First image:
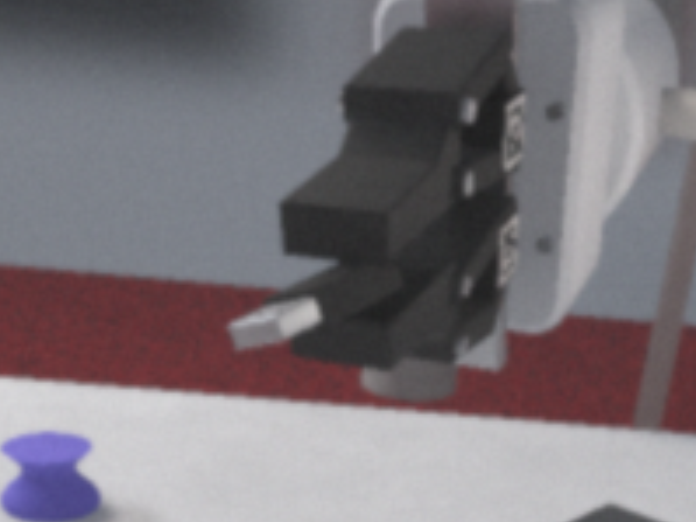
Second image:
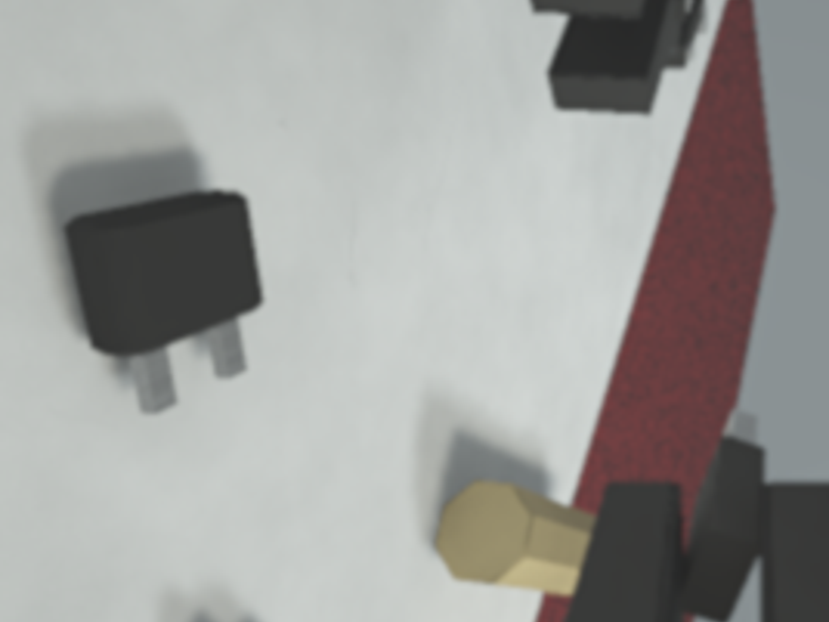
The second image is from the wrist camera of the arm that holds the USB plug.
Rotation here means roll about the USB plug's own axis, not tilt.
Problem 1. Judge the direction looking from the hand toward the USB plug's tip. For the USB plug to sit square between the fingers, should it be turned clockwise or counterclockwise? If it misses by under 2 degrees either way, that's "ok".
Counterclockwise

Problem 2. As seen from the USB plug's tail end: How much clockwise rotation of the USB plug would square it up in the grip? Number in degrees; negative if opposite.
-20.1

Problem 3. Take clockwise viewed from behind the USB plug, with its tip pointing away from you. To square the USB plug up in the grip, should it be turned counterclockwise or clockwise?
Counterclockwise

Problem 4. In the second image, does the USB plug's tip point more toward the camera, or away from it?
Away

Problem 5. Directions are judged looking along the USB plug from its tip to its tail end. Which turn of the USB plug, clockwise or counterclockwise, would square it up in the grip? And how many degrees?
Clockwise, 20.1 degrees
